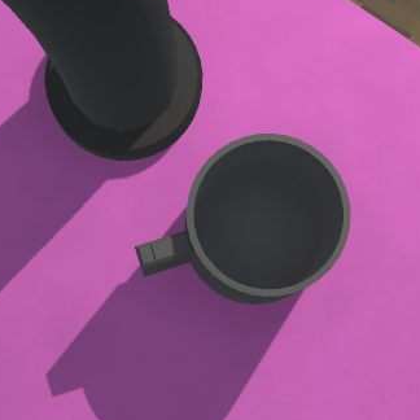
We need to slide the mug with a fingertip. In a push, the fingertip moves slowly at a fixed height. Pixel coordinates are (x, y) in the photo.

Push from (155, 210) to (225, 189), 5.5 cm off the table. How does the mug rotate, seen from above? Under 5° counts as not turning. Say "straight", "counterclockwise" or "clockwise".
clockwise
